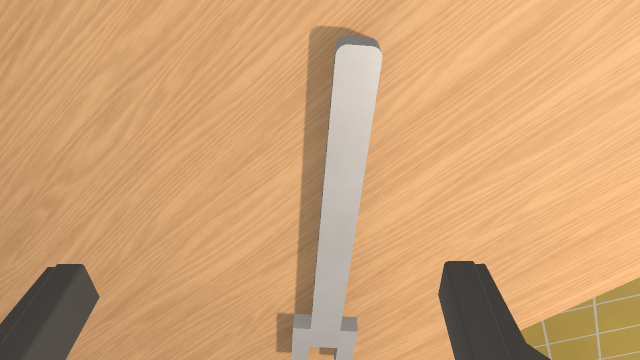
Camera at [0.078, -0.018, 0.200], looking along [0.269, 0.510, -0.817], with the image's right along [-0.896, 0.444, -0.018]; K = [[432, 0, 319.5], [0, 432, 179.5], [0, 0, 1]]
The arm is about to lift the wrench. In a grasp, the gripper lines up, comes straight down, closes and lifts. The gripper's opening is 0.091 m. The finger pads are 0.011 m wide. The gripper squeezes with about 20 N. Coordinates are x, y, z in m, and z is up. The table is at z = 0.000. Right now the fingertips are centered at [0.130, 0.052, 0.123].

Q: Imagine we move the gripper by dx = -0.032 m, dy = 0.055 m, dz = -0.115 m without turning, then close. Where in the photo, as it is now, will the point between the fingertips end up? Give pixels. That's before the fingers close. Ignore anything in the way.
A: [398, 158]

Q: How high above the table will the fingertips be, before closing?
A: 0.008 m

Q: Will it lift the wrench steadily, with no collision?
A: No.

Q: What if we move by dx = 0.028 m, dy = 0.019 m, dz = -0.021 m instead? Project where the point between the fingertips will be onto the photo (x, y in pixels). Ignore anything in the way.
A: [228, 290]

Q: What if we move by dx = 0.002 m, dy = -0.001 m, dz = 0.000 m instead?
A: [255, 280]
